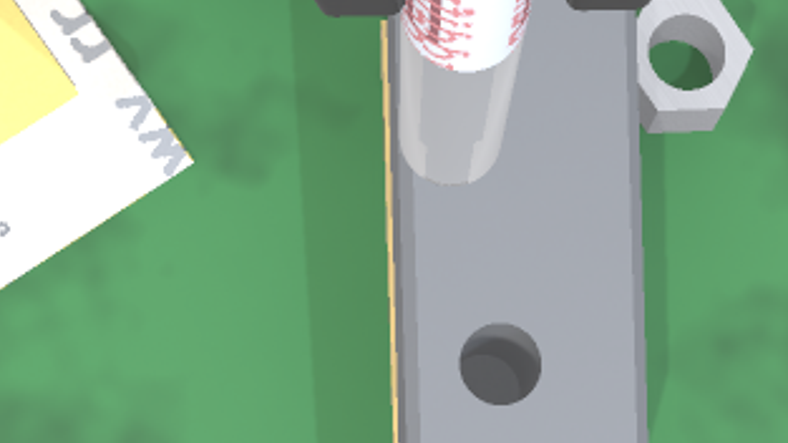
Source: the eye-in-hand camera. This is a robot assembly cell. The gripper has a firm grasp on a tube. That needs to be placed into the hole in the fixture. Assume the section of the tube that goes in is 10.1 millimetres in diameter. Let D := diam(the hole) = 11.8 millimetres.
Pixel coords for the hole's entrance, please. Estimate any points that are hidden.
[500, 364]

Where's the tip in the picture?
[450, 138]

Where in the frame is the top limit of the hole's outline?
[500, 322]

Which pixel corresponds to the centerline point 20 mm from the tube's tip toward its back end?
[458, 68]

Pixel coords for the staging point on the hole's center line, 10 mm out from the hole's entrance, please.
[507, 353]

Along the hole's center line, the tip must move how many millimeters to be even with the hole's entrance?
Unclear from nearly end-on: about 64 to 89 mm. A look from the side would settle it.

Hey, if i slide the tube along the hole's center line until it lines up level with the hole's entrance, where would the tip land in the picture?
[417, 283]

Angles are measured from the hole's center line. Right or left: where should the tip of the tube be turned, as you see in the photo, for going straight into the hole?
left

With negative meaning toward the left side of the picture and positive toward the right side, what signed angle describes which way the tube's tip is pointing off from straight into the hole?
+2°

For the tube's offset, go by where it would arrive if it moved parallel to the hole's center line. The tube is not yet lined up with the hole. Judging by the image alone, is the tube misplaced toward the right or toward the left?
Toward the left

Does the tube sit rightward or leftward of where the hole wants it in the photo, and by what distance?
Leftward, 12 mm

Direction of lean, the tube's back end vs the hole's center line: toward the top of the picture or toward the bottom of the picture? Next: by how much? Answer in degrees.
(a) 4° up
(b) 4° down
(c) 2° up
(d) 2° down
c

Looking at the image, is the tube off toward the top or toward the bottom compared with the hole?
It's off toward the top of the image.

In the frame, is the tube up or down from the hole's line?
It's up from the line in the frame.
